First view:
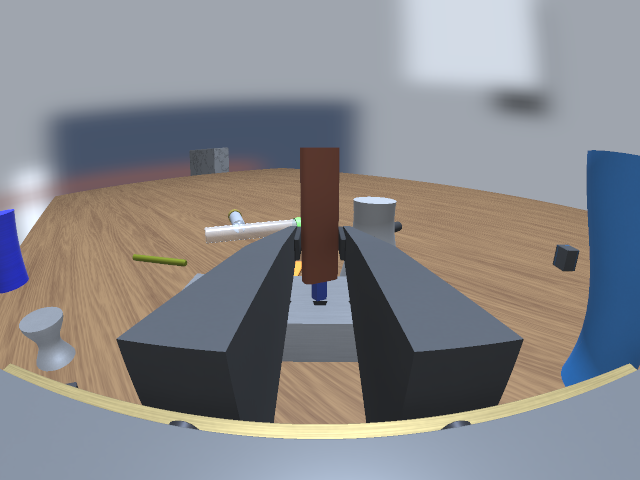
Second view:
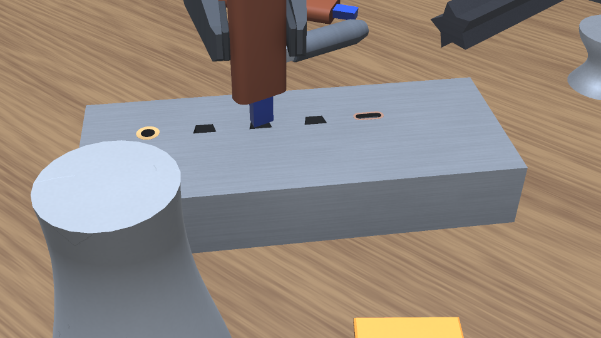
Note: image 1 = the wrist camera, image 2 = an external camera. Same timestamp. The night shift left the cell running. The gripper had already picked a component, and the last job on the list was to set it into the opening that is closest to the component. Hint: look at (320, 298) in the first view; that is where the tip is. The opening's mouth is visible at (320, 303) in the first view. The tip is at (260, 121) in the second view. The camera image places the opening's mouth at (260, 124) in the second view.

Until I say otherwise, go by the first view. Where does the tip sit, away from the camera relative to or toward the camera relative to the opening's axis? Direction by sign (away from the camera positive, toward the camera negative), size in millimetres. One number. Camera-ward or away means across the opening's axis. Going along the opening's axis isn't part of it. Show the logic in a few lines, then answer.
The first view: tip at (320, 298), opening at (320, 303)
The second view: tip at (260, 121), opening at (260, 124)
Let g be the gap along the axis, d the offset away from the first view's camera, and s the offset to the right in the first view
s ≈ -0.1 mm
In the first view it looks 2.4 mm out along the axis: 0.88 g + 0.48 d = 2.4
In the second view it looks 1.0 mm out along the axis: 0.83 g - 0.56 d - 0.04 s = 1.0
Solving: g = 2.0 mm, d = 1.3 mm
So: 1.3

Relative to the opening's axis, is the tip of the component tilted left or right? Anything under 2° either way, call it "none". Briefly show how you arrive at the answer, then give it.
Tip at (320, 298)
50 mm back along its center line: (320, 198)
If it were straight, that would be at (320, 198)
The difference has a component of 0.8 px left
At about 2.22 px/mm, that's 0.8 / 2.22 = 0.4 mm
Its top leans asin(0.4 / 50) = 0° that way
So: none

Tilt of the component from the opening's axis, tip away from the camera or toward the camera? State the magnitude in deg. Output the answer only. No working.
0°

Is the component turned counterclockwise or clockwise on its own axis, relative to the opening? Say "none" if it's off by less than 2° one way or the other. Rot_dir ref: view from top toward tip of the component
counterclockwise

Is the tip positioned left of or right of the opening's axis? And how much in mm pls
0.1 mm left
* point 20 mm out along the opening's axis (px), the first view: (320, 266)
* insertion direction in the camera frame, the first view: [-0.01, 0.96, 0.29]
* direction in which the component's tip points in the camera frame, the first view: [0.00, 0.96, 0.29]
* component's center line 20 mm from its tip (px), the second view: (258, 67)
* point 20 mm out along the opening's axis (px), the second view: (258, 70)
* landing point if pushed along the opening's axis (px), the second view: (260, 126)
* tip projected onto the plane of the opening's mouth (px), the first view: (319, 302)

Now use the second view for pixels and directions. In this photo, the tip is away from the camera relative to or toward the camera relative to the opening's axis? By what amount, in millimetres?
1.2 mm toward

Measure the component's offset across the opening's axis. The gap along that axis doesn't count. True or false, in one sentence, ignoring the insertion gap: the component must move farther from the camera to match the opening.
True, it must move farther from the camera.
